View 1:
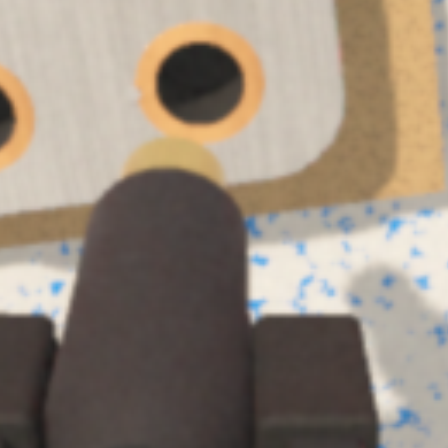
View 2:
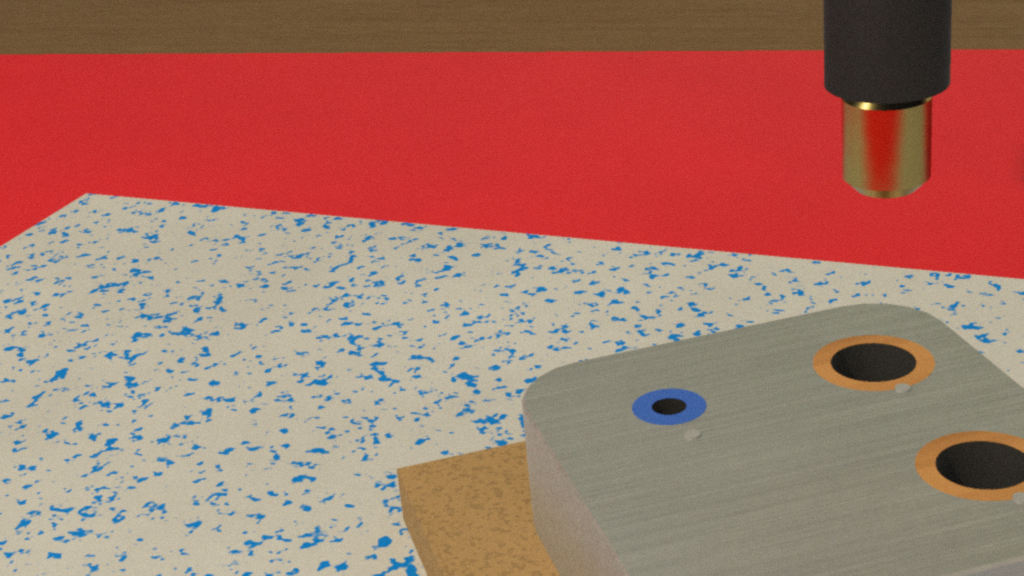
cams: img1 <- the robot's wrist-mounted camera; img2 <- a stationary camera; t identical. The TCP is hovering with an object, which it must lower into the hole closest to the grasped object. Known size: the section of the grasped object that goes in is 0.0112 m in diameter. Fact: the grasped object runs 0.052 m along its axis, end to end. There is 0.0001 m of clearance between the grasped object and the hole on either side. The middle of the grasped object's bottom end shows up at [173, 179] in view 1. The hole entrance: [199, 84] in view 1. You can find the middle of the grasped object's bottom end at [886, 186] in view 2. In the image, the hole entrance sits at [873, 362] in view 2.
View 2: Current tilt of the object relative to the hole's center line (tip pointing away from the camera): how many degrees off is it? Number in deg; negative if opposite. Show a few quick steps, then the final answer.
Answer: Tip at [886, 186]
20 mm back along its center line: [886, 36]
If it were straight, that would be at [886, 36]
The difference has a component of 0.2 px towards the camera
At about 2.42 px/mm, that's 0.2 / 2.42 = 0.1 mm
Its rear end leans asin(0.1 / 20) = 0° that way
So: 0
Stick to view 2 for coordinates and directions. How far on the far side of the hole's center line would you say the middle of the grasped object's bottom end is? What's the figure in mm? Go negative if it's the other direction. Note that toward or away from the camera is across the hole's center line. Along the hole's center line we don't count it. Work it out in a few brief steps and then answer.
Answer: View 2: tip at [886, 186], hole at [873, 362]
View 1: tip at [173, 179], hole at [199, 84]
Let g be the gap along the axis, d the offset away from view 2's camera, and s the offset to the right in view 2
s ≈ 1.6 mm
In view 2 it looks 22.6 mm out along the axis: 0.89 g + 0.46 d = 22.6
In view 1 it looks -2.2 mm across the axis (right is positive): 0.97 d - 0.26 s = -2.2
Solving: g = 26.3 mm, d = -1.8 mm
So: -1.8
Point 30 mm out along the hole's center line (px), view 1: [194, 185]
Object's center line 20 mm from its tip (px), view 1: [163, 271]
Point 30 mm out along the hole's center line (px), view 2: [873, 156]
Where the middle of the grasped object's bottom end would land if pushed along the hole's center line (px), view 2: [885, 368]
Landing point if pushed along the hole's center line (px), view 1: [181, 91]
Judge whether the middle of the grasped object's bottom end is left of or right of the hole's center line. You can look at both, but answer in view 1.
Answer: Left
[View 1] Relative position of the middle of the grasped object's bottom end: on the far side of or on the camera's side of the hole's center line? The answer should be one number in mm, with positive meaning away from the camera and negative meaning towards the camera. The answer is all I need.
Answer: 1.1
